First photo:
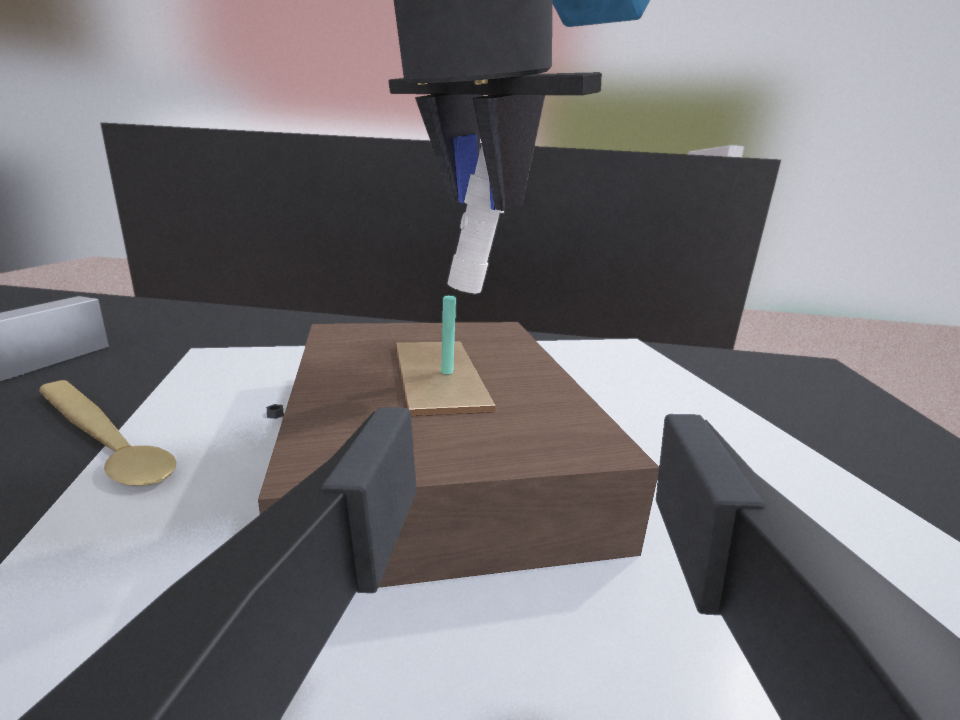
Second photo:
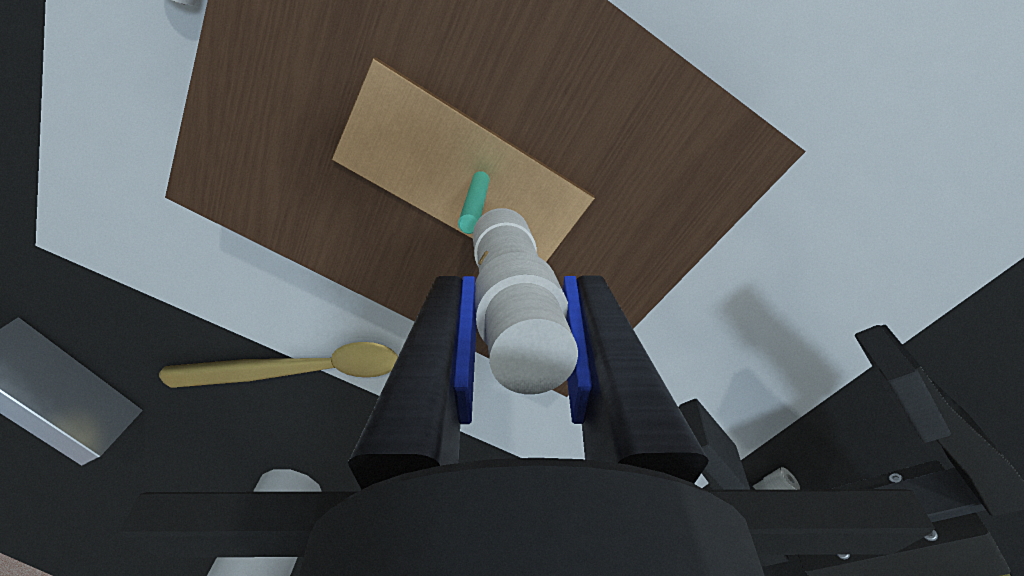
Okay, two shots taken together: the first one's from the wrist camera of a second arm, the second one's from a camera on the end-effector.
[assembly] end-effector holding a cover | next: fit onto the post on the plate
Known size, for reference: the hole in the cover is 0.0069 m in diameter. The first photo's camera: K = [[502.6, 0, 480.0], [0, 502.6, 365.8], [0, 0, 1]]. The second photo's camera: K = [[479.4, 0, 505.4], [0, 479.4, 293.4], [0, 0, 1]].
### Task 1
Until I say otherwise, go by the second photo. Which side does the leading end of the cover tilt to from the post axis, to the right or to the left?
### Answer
left

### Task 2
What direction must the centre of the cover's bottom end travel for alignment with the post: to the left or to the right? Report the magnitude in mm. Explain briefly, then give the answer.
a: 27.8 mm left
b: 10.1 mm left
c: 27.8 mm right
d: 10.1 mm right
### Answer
Leading end at (501, 235), post at (468, 225)
Gap along the axis ≈ 6.7 mm
Pushed straight on, it lands at (502, 225)
Its miss has a component of 33.6 px to the right
Scale that way ≈ 3.33 px/mm
Offset = 33.6 / 3.33 = 10.1 mm
Answer: b

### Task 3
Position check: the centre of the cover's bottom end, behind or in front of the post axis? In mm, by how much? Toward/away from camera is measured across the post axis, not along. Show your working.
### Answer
The second photo: leading end at (501, 235), post at (468, 225)
The first photo: leading end at (464, 287), post at (449, 296)
Let g be the gap along the axis, d the offset away from the second photo's camera, and s the offset to the right in the second photo
s ≈ 10.1 mm
In the second photo it looks 0.2 mm out along the axis: 0.44 g + 0.9 d - 0.07 s = 0.2
In the first photo it looks 4.7 mm out along the axis: 0.97 g - 0.11 d - 0.21 s = 4.7
Solving: g = 6.8 mm, d = -2.3 mm
Answer: 2.3 mm in front

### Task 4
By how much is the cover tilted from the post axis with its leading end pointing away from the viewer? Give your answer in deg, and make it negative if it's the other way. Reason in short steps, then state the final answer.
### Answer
Leading end at (501, 235)
50 mm back along its center line: (523, 317)
If it were straight, that would be at (486, 344)
The difference has a component of 31.4 px toward the viewer
At about 4.03 px/mm, that's 31.4 / 4.03 = 7.8 mm
Its rear end leans asin(7.8 / 50) = 9° that way, so its leading end points away from the viewer
Answer: +9

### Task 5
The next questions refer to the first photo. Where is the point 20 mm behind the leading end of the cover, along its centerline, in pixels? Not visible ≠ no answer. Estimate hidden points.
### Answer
(474, 246)

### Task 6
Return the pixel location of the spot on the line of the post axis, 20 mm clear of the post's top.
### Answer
(450, 256)

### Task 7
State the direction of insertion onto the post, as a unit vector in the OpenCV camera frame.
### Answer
[-0.06, 0.93, 0.36]

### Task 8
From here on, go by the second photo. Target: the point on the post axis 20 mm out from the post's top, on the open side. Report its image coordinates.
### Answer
(459, 256)

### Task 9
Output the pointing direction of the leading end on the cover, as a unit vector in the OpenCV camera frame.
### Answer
[-0.09, -0.43, 0.90]

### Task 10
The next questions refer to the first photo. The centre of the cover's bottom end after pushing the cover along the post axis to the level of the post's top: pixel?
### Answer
(463, 301)

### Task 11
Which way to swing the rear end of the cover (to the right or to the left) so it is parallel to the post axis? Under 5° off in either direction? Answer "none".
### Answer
left

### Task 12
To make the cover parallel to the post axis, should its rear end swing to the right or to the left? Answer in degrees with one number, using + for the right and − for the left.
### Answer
-11
